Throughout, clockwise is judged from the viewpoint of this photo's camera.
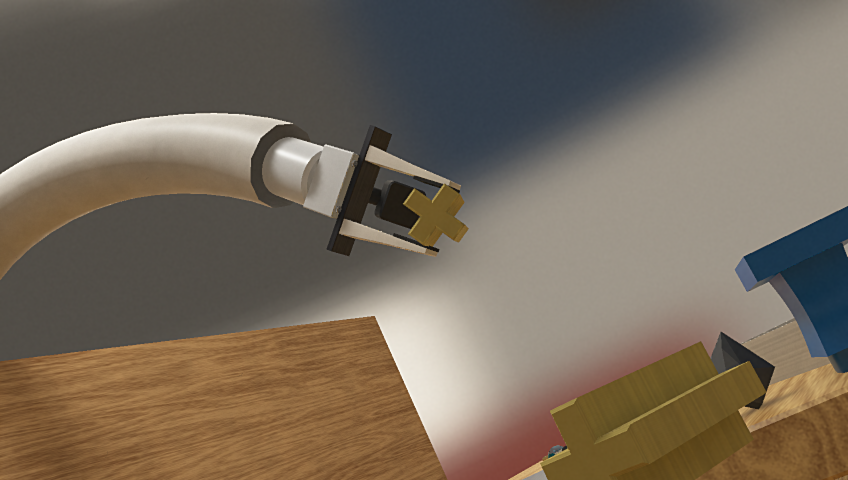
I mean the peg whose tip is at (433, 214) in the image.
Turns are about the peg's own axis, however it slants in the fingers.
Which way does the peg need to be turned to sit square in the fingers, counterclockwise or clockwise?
counterclockwise
